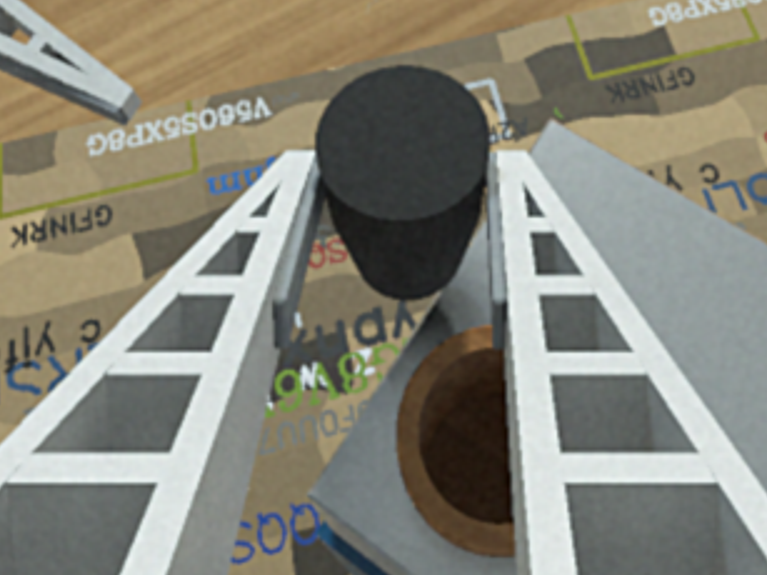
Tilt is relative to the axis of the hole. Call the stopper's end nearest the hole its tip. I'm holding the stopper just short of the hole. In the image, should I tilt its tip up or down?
Up
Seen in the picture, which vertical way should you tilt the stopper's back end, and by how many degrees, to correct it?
Down, 7°
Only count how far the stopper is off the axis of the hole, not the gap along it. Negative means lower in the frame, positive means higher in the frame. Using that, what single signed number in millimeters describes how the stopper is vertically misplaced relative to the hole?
+28.8 mm
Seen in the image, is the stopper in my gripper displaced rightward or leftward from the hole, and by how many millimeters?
Leftward, 15.2 mm
